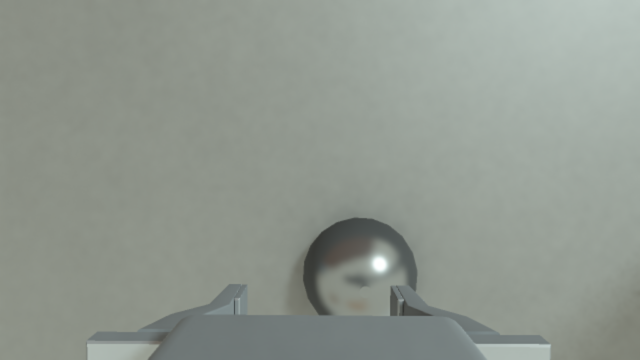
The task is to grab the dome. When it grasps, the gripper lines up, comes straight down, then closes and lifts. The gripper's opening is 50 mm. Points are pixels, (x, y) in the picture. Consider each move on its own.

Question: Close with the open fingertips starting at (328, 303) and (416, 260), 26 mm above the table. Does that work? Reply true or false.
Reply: false

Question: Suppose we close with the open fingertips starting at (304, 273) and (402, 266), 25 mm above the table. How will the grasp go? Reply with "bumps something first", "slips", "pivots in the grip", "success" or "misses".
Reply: slips
